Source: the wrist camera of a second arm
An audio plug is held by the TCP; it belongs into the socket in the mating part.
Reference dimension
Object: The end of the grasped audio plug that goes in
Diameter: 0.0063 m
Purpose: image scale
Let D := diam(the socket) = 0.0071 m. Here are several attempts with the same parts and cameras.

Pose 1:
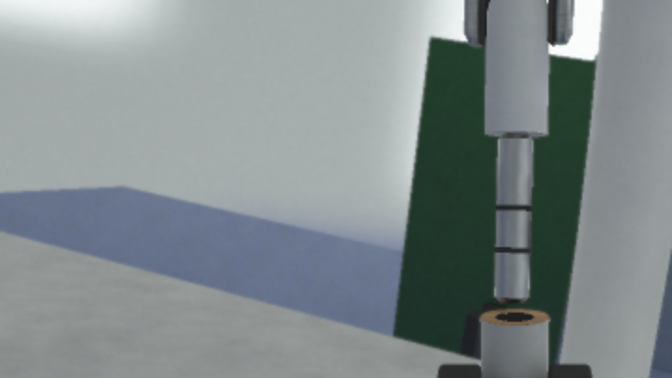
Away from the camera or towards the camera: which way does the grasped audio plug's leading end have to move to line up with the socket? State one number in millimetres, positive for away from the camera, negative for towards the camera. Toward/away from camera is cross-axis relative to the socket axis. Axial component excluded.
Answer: -3.6
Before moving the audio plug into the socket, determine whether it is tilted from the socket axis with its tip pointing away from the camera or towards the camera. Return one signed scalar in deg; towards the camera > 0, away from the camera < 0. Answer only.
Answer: 7.2
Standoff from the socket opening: 2.0 mm

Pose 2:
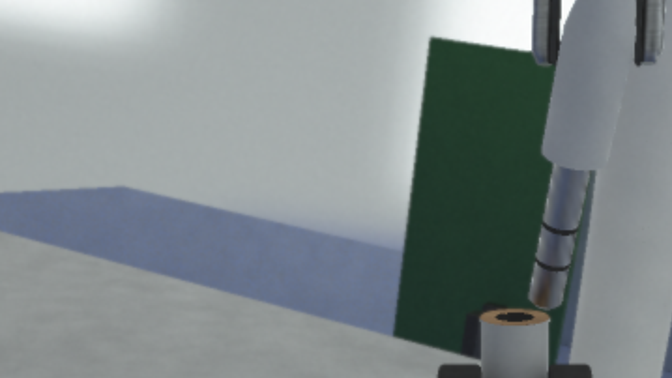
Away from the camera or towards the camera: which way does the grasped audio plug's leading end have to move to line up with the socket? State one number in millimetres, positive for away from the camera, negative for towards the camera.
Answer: -7.4
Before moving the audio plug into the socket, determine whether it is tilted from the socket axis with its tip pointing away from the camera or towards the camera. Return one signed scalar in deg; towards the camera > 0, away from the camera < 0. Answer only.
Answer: -21.3
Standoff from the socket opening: 1.0 mm
